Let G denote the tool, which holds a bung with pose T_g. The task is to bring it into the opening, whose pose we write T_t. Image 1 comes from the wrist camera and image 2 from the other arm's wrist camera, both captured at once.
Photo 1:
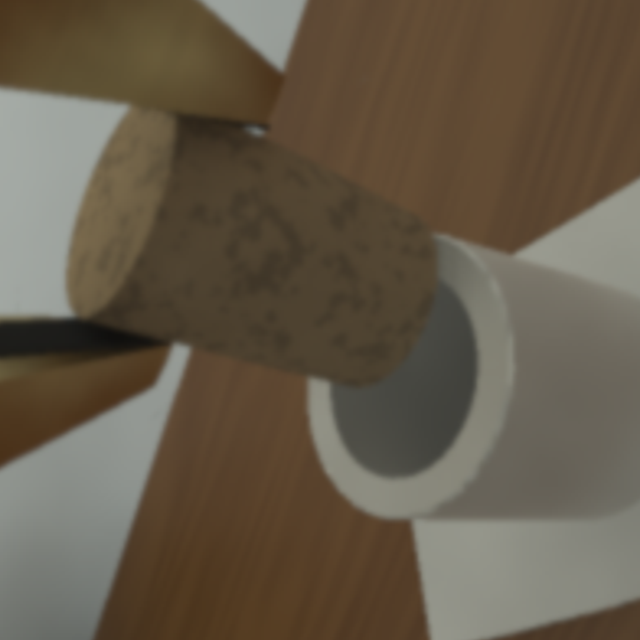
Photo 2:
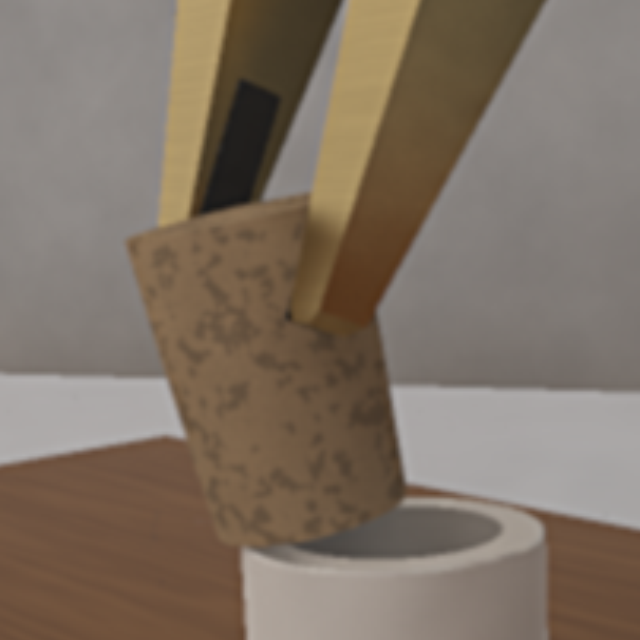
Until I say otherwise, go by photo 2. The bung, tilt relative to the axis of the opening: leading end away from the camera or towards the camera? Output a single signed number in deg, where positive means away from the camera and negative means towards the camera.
2
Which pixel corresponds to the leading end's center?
(312, 512)
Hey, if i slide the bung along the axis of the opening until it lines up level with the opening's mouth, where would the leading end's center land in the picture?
(313, 530)
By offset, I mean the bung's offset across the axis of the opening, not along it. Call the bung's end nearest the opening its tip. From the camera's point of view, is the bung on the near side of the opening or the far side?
The far side.
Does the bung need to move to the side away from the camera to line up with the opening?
No
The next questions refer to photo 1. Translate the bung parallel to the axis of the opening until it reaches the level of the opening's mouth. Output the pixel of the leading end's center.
(390, 301)
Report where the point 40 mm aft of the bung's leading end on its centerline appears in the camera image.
(120, 202)
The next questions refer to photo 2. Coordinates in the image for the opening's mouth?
(393, 530)
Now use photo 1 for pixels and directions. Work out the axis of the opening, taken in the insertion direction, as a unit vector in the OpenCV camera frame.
[0.83, 0.18, 0.53]
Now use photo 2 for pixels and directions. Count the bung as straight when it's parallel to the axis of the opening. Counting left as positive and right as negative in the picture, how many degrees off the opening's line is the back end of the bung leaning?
10°
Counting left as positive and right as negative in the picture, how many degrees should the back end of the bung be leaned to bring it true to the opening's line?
-10°
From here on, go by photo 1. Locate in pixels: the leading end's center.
(377, 298)
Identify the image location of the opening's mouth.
(398, 374)
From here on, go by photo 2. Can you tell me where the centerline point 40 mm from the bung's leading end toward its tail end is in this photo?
(240, 217)
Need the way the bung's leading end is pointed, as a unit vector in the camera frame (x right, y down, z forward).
[0.22, 0.95, 0.23]
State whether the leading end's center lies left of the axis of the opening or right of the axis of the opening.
Left
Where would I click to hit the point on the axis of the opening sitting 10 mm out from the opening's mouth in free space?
(390, 457)
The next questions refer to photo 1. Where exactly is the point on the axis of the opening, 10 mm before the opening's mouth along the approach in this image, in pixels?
(345, 365)
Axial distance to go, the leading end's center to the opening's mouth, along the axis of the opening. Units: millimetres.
2.5 mm
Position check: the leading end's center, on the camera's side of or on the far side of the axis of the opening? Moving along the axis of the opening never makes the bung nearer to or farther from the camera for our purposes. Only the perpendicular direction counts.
Far side
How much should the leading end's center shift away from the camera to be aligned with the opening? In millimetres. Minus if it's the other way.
-4.5
